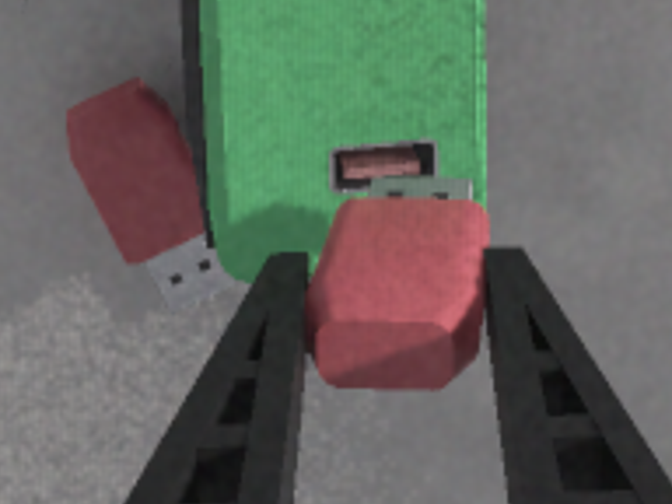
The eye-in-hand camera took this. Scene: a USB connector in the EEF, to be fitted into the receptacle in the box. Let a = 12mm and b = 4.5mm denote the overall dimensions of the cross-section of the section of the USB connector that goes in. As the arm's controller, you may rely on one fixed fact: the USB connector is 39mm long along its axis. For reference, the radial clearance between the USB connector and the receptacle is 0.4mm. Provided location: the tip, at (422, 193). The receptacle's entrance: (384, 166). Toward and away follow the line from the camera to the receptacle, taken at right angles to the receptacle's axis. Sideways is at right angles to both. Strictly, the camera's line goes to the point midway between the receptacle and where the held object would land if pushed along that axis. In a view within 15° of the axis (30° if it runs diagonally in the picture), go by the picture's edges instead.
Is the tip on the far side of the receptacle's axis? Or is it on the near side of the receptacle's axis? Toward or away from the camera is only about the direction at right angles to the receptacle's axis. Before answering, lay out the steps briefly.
Tip at (422, 193), receptacle at (384, 166)
Gap along the axis ≈ 8.7 mm
Pushed straight in, it lands at (408, 167)
Its miss has a component of 11.9 px to the far side
Scale that way ≈ 7.34 px/mm
Offset = 11.9 / 7.34 = 1.6 mm
=> far side
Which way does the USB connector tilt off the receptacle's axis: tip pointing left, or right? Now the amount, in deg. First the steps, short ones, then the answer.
Tip at (422, 193)
30 mm back along its center line: (395, 311)
If it were straight, that would be at (481, 306)
The difference has a component of 79.6 px left
At about 9.95 px/mm, that's 79.6 / 9.95 = 8.0 mm
Its back end leans asin(8.0 / 30) = 15° that way, so its tip points right
=> right, 15°
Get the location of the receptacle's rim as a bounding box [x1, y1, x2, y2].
[333, 142, 433, 190]
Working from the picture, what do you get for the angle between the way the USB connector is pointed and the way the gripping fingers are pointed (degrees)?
7°
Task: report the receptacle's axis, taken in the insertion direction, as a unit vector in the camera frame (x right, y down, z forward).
[-0.22, -0.22, 0.95]
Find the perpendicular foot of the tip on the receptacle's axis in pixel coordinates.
(396, 192)
